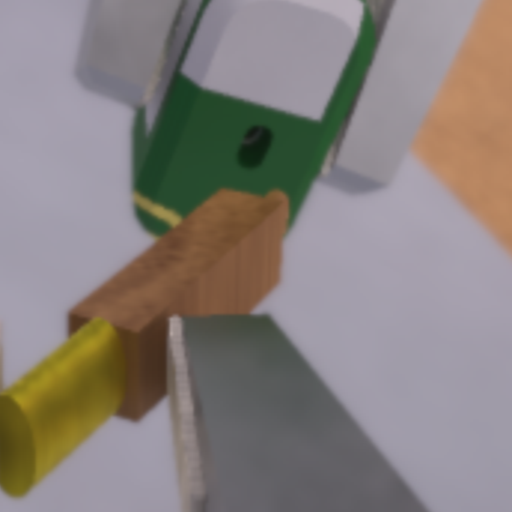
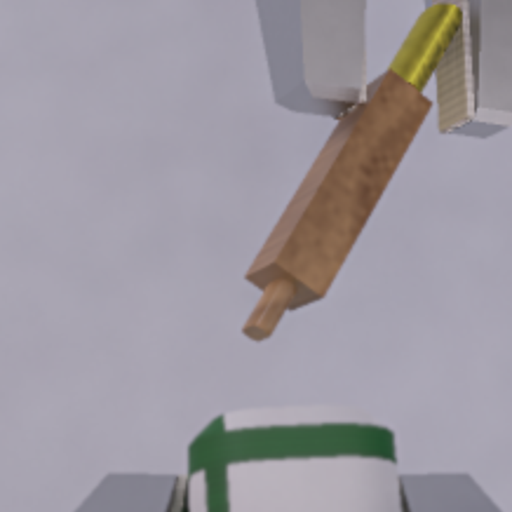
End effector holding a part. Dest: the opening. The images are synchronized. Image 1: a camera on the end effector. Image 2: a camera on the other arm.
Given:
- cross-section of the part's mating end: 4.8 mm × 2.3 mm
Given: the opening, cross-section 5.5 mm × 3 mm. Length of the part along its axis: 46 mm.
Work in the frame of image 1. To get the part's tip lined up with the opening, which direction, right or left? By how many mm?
left, 1 mm
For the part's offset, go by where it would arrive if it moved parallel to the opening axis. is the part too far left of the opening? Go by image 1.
no
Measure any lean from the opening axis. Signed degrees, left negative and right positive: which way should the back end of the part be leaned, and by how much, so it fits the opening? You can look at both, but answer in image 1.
+28°
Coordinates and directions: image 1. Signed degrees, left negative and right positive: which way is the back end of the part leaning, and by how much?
-28°
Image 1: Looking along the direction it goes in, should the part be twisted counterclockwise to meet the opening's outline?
No.
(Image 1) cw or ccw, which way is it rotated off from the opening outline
ccw
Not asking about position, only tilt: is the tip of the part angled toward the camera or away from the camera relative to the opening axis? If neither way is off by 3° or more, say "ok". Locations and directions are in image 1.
away
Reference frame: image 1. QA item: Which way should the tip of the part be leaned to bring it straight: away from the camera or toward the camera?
The tip should be leaned 16° toward the camera.
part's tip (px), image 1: (277, 212)
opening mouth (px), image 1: (254, 147)
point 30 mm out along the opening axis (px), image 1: (284, 332)
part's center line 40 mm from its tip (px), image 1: (54, 409)
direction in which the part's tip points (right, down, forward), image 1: [0.52, -0.26, 0.82]
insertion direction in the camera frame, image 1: [0.01, -0.45, 0.89]
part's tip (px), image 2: (255, 333)
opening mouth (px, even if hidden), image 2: (272, 450)
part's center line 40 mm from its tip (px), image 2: (418, 55)
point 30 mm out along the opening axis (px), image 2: (255, 179)
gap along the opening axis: 12 mm
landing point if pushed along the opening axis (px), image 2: (262, 449)
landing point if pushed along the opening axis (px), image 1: (265, 145)
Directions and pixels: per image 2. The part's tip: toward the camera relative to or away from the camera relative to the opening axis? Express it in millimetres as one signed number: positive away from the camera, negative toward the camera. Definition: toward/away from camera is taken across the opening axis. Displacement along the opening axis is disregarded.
-1
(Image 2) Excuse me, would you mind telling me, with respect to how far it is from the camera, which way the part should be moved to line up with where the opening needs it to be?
Farther from the camera
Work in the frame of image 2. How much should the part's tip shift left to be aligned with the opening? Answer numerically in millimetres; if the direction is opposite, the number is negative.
-1
